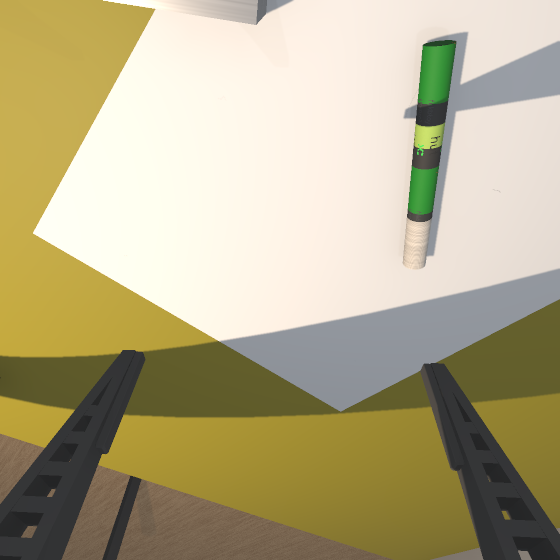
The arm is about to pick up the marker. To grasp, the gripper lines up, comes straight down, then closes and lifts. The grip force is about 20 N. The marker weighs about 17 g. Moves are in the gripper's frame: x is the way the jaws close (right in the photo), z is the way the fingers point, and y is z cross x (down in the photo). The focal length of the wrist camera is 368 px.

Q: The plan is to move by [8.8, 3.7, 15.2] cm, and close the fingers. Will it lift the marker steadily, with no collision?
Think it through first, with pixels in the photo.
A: Open fingertips: [353, 220] and [478, 225]
Their height above the table: 0.7 cm
Way in: clear.
The fingers overlap it by 0.9 cm from their tips.
Width at the pads: 1.6 cm
Once gripped, the pads press on it about 5° from head-on.
Weight: about 17 g
Center of mass: [424, 174], 3.6 cm horizontally from the middle of where it's gripped
The pads can hold that.
Answer: Yes

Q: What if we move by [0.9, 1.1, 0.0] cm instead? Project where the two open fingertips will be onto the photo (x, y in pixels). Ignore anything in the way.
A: [180, 378] and [441, 389]

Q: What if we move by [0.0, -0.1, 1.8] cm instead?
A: [161, 312] and [409, 322]

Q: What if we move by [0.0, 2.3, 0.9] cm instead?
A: [165, 376] and [398, 386]

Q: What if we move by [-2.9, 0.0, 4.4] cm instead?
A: [109, 266] and [321, 274]

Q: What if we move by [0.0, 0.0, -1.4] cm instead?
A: [128, 395] and [434, 408]

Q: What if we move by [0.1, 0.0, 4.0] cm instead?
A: [179, 275] and [396, 284]

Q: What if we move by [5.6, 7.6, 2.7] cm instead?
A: [306, 414] and [480, 422]

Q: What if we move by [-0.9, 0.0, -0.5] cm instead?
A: [107, 366] and [394, 378]
